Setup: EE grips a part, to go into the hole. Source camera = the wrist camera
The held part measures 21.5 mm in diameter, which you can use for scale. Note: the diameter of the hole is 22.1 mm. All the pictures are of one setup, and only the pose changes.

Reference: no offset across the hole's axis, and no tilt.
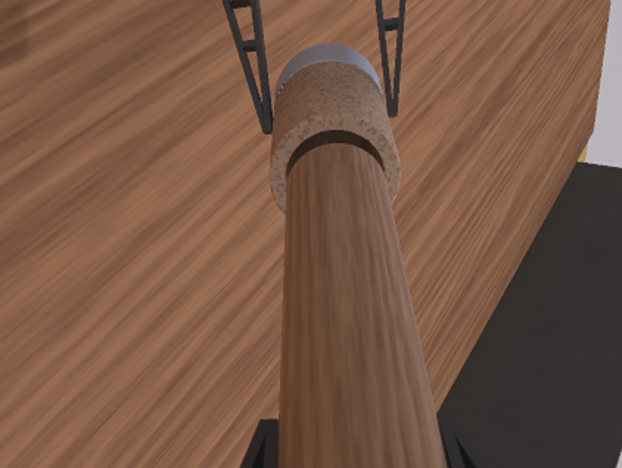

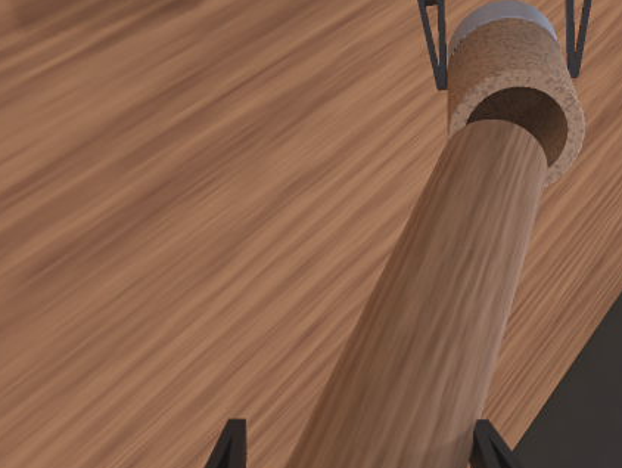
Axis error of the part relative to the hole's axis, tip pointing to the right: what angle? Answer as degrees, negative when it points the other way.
12
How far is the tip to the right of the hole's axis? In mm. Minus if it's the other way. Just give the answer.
-5.4
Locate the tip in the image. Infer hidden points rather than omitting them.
x=492, y=168
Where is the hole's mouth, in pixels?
x=515, y=135
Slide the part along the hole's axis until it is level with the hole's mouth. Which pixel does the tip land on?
x=489, y=136
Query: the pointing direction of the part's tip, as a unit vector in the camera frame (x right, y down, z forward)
[0.36, -0.58, 0.74]

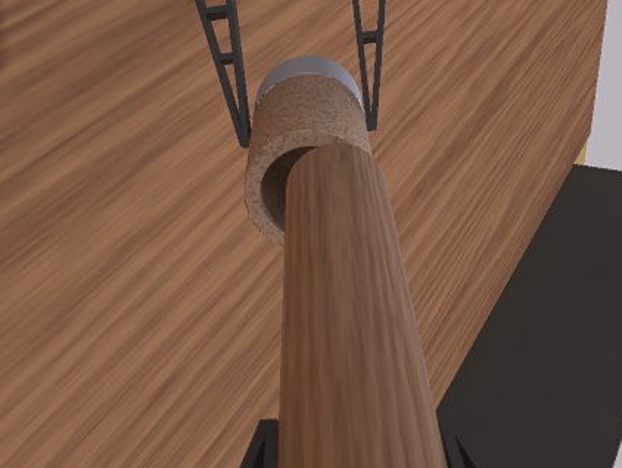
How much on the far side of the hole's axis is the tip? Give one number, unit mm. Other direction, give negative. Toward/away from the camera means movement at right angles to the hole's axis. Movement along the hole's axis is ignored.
-1.5
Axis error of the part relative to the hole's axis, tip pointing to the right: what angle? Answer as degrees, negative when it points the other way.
0
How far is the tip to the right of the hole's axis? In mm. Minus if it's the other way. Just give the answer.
5.6
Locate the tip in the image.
x=336, y=190
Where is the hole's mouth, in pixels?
x=310, y=194
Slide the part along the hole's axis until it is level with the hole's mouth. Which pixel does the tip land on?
x=335, y=186
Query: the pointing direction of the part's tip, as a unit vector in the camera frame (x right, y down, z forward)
[0.01, -0.54, 0.84]
